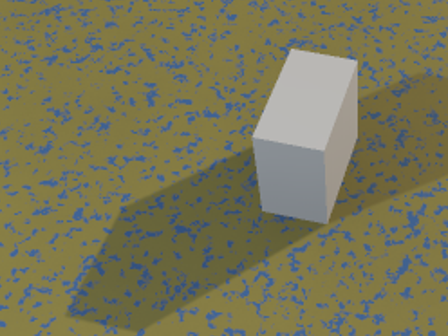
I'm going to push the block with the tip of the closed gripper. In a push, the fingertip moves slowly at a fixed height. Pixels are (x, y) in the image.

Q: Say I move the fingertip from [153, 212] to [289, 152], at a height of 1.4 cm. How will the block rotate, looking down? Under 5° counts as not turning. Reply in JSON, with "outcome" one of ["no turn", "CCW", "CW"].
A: {"outcome": "CCW"}
